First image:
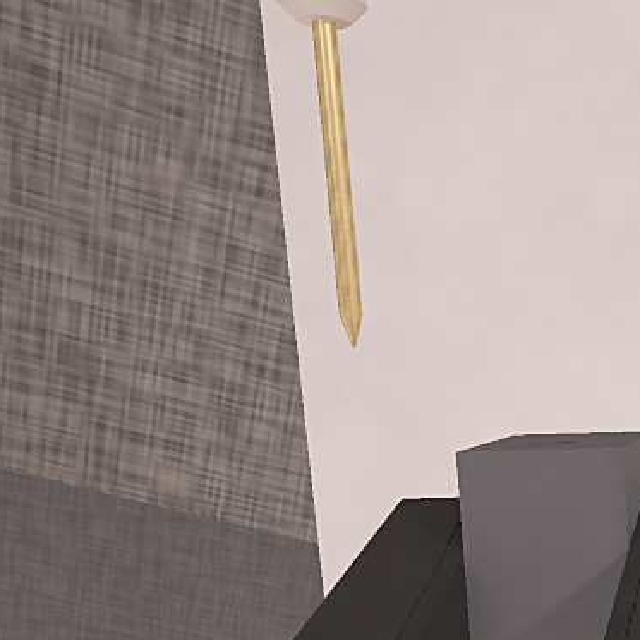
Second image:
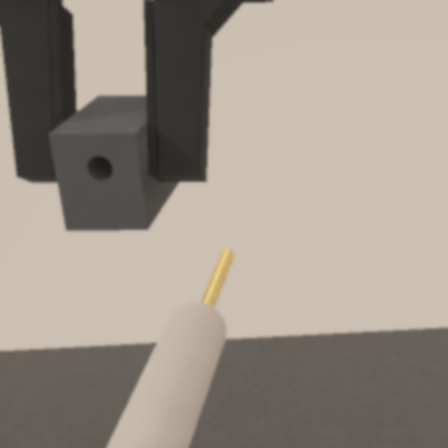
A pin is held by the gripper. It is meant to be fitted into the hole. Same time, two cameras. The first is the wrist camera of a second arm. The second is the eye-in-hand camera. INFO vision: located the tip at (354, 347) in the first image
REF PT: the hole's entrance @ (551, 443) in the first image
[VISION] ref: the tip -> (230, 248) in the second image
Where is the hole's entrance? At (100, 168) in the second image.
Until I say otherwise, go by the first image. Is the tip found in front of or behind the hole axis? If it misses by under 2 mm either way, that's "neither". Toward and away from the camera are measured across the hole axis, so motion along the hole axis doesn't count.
Behind
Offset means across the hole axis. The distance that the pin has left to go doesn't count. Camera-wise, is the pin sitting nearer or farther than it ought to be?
farther
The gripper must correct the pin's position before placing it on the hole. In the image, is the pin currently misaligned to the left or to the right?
To the left
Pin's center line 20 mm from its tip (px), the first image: (338, 177)
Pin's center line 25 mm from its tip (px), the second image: (210, 295)
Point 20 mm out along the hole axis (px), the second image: (72, 196)
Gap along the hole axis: 11.1 mm
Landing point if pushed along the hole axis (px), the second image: (237, 230)
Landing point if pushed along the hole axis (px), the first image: (362, 438)
